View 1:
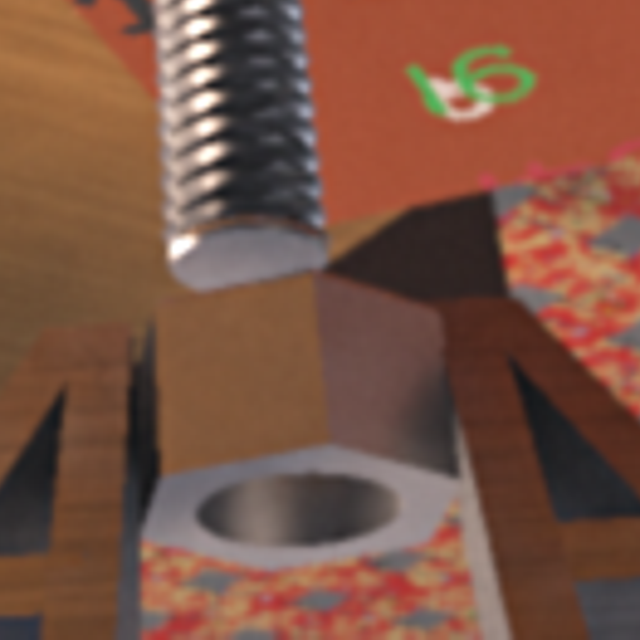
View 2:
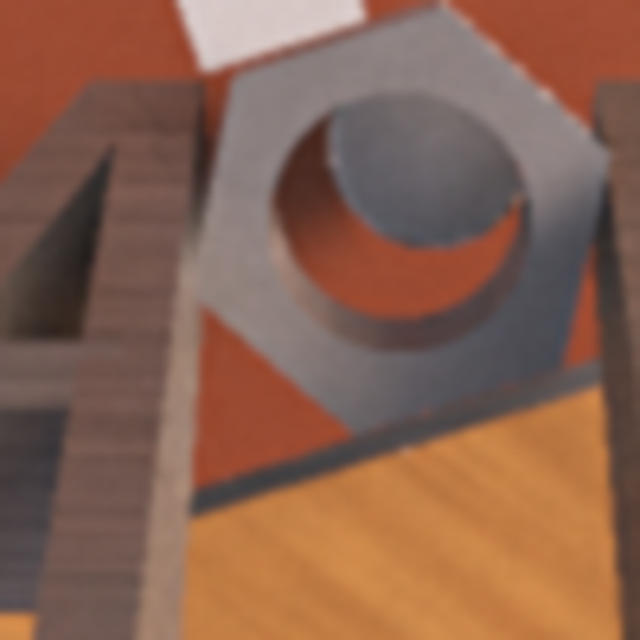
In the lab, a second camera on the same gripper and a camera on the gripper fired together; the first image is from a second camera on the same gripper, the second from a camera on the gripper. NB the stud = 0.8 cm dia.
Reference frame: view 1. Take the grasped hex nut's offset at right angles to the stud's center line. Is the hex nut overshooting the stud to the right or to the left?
right
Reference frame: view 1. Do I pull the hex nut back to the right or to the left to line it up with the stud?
left
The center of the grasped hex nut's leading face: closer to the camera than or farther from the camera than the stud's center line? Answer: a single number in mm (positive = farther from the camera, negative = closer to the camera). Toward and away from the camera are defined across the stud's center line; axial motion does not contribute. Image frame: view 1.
-1
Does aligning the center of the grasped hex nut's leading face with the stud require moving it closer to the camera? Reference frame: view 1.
no
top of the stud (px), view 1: (248, 263)
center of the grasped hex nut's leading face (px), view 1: (283, 337)
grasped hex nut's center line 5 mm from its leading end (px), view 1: (294, 463)
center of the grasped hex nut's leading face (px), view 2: (398, 197)
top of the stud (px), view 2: (433, 148)
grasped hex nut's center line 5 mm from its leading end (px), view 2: (399, 216)
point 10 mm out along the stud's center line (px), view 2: (439, 180)
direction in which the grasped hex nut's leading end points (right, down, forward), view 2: [0.00, -0.13, 0.99]
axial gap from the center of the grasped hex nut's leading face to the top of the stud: 4 mm
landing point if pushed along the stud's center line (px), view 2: (397, 184)
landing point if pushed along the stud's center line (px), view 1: (275, 249)
